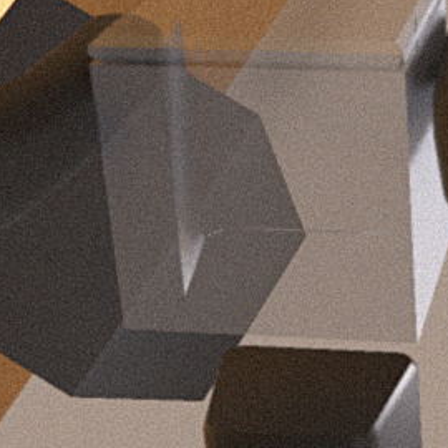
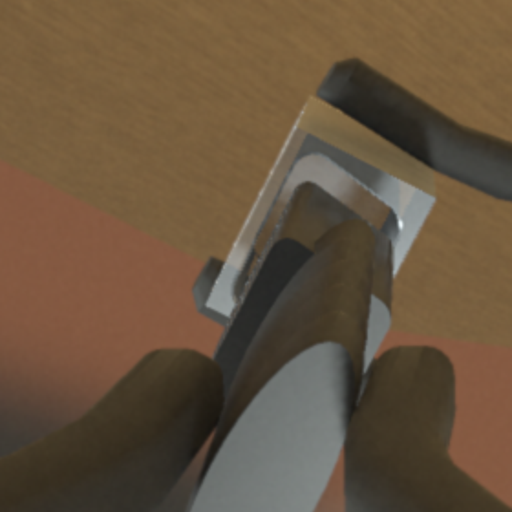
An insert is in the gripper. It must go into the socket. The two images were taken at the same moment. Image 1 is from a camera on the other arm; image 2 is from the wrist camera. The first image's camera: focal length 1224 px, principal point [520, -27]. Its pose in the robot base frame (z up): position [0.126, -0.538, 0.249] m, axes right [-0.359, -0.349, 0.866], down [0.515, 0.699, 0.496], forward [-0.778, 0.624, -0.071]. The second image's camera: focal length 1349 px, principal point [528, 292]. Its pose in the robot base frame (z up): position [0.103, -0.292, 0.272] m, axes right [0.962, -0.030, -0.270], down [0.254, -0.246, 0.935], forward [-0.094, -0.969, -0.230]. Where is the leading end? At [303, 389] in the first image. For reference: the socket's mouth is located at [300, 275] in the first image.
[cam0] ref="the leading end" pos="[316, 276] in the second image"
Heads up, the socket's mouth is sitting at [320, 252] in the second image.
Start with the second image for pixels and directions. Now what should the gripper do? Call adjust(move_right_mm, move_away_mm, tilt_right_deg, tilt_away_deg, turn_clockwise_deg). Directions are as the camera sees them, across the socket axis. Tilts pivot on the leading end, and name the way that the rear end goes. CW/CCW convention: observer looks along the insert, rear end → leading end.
adjust(-0.2, 0.4, 0, 0, 0)
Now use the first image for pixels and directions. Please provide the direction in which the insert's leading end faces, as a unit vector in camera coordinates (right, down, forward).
[-0.02, -0.95, -0.31]
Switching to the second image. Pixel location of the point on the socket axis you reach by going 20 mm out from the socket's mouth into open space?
[308, 301]
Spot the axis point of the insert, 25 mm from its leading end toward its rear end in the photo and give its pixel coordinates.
[297, 350]
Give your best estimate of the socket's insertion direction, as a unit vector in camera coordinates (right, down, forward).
[-0.09, -0.29, 0.95]
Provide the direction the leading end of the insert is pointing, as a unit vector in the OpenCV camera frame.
[-0.08, -0.29, 0.95]
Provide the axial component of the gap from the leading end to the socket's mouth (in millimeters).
11.8
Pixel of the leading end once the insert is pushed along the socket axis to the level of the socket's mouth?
[322, 248]
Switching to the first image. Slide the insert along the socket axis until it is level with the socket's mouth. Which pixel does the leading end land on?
[294, 275]
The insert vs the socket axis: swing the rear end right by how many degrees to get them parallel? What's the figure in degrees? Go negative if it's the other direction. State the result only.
0
